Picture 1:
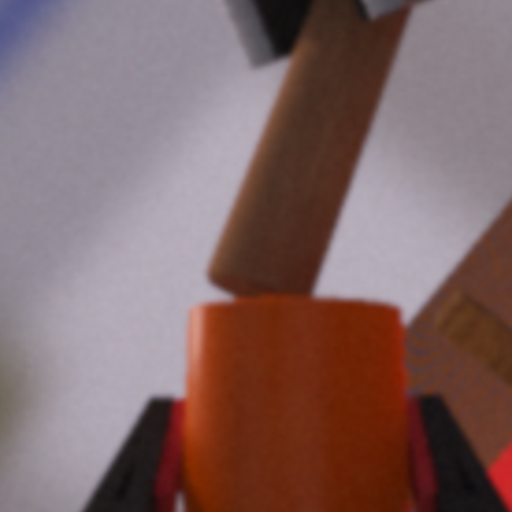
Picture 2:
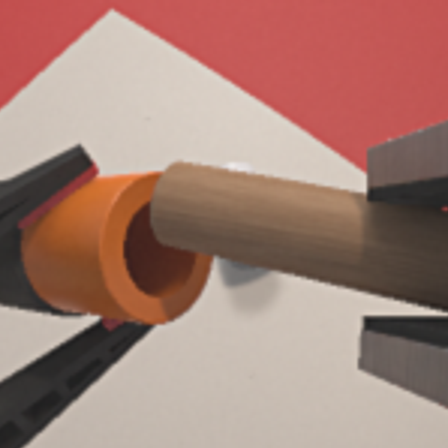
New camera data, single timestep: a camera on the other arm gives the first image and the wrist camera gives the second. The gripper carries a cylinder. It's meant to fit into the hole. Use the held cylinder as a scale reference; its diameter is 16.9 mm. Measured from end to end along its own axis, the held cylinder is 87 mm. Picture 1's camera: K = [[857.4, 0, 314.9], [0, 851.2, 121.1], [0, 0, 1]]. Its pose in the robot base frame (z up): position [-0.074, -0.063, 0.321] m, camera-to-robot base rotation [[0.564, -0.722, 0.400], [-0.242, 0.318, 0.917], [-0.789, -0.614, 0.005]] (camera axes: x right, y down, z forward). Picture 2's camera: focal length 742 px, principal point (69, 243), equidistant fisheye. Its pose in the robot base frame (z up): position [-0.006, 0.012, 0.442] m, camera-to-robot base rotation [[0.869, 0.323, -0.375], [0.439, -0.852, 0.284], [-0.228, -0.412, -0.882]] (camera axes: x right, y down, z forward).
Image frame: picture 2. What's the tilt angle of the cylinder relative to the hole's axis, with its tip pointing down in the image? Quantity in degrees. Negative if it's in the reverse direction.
-10.6
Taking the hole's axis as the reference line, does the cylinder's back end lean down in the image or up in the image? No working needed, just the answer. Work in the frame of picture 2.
Down
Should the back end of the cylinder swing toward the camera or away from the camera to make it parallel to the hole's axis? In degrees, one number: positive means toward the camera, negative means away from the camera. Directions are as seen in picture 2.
16.9
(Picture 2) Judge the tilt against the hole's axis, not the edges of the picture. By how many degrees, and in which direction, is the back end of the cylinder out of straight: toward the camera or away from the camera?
16.9°, away from the camera
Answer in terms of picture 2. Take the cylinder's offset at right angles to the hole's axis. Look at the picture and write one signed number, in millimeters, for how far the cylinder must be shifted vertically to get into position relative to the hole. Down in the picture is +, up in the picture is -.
+9.1 mm
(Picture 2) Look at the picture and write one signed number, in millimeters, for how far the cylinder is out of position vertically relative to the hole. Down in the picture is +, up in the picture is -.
-9.1 mm
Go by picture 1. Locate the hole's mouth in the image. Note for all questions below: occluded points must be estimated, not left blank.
(296, 310)
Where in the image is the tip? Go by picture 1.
(254, 296)
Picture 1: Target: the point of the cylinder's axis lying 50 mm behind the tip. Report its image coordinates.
(354, 30)
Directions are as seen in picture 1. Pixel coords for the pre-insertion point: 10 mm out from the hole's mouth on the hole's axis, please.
(296, 242)
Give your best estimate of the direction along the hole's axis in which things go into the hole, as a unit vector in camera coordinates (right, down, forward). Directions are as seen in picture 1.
[0.01, 0.95, -0.33]
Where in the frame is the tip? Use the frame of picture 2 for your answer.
(171, 202)
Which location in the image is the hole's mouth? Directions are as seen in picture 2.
(161, 248)
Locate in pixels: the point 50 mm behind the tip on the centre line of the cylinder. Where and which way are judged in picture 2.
(418, 254)
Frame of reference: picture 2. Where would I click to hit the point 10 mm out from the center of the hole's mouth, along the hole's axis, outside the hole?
(196, 249)
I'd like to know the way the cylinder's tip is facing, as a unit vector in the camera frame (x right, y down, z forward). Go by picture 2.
[-0.77, -0.20, 0.61]
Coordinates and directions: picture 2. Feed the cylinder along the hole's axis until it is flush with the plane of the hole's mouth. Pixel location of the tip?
(162, 203)
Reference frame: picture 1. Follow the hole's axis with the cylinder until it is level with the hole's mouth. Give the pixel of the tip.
(254, 315)
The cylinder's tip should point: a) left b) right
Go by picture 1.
b
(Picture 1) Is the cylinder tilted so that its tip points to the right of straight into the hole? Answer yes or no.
no
